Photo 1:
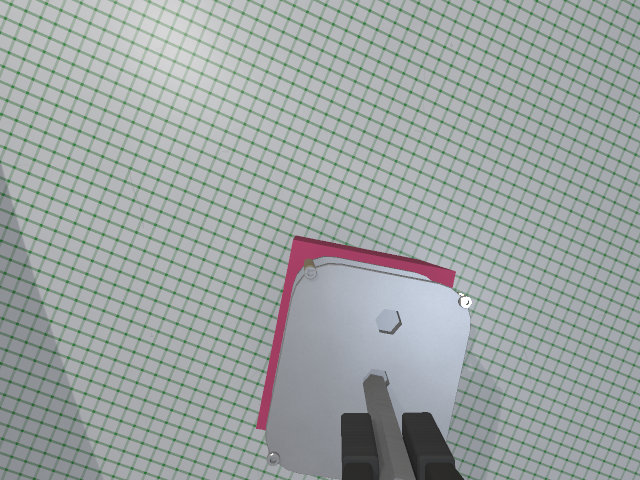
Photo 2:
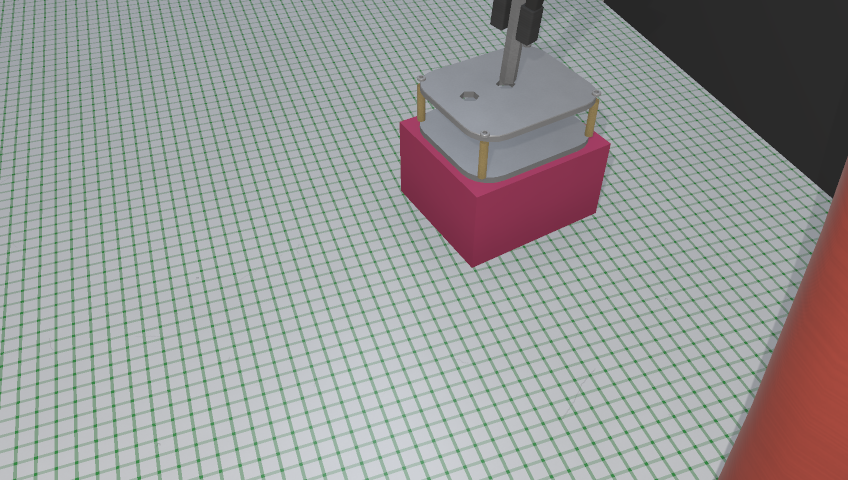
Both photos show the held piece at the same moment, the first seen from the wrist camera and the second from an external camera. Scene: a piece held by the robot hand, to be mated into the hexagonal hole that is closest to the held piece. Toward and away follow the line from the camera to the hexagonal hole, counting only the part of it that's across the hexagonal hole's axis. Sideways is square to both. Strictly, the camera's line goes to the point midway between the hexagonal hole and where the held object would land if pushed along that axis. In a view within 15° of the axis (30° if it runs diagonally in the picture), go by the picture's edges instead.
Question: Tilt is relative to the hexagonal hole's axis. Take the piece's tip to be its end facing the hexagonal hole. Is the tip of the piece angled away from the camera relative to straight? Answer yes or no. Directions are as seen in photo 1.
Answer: yes
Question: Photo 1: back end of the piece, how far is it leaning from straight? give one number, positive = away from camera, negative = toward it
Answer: -4°
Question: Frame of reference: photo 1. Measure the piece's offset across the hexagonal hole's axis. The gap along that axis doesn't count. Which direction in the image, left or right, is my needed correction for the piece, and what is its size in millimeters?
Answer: Right, 1 mm
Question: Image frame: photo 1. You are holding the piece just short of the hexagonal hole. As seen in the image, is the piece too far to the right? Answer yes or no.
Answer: No
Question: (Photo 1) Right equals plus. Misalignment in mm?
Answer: -1 mm
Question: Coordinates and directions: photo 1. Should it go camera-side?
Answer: No.
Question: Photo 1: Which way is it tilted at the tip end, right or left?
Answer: right
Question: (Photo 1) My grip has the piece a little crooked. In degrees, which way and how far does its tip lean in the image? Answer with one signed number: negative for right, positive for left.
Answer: -5°
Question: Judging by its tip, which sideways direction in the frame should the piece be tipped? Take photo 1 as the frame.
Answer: Left
